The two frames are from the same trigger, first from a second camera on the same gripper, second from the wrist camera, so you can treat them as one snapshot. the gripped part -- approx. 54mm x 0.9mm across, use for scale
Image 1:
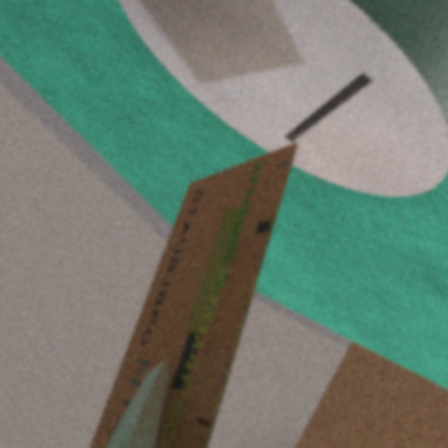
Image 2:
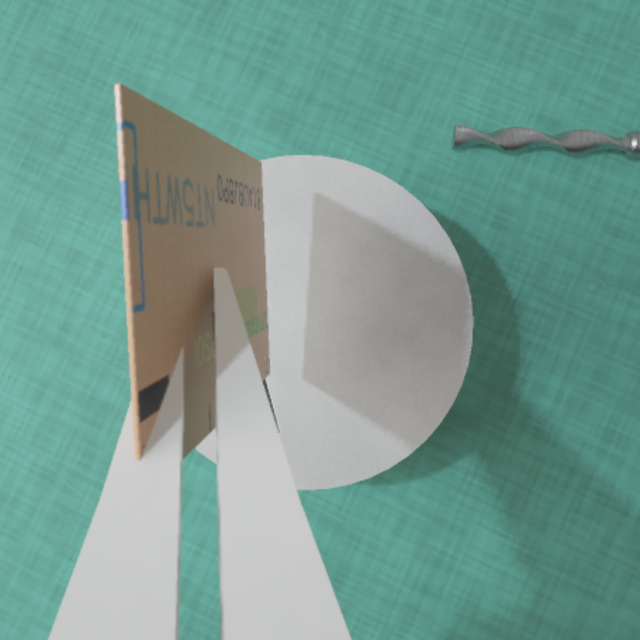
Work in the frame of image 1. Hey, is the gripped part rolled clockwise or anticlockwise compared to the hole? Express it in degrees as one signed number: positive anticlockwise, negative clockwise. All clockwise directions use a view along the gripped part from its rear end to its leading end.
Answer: -14
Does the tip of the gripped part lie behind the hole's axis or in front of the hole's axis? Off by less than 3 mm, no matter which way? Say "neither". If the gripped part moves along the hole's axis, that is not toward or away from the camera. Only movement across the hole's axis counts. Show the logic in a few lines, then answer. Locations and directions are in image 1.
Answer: Leading end at (237, 165), hole at (321, 112)
Gap along the axis ≈ 17.9 mm
Pushed straight in, it lands at (277, 110)
Its miss has a component of 22.8 px away from the viewer
Scale that way ≈ 1.58 px/mm
Offset = 22.8 / 1.58 = 14.4 mm
Answer: Behind
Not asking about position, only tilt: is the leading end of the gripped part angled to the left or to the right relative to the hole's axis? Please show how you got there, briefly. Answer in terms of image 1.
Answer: Leading end at (237, 165)
30 mm back along its center line: (195, 288)
If it were straight, that would be at (160, 272)
The difference has a component of 38.0 px to the right
At about 4.5 px/mm, that's 38.0 / 4.5 = 8.4 mm
Its rear end leans asin(8.4 / 30) = 16° that way, so its leading end points to the left
Answer: Left
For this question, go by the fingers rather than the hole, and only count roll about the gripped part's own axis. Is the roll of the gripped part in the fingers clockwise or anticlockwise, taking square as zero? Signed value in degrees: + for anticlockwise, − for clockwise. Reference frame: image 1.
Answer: 3
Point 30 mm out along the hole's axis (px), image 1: (249, 217)
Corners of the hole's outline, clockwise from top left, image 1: (283, 136), (362, 72), (372, 80), (291, 142)
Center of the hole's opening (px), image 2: (249, 336)
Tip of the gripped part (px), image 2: (264, 268)
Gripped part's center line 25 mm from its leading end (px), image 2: (241, 273)
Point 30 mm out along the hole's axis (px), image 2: (251, 333)
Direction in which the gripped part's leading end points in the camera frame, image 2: [0.30, -0.07, 0.95]
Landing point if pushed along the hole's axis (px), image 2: (262, 276)
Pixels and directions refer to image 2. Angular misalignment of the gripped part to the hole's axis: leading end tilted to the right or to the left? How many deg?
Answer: 14° right
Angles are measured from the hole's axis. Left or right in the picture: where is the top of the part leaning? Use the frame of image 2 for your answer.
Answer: Left
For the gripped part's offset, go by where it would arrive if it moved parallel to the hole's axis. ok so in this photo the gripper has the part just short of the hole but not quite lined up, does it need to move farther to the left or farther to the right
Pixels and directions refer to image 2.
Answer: farther to the left
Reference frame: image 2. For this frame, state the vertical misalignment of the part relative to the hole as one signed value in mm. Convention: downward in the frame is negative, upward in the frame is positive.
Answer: +16.7 mm
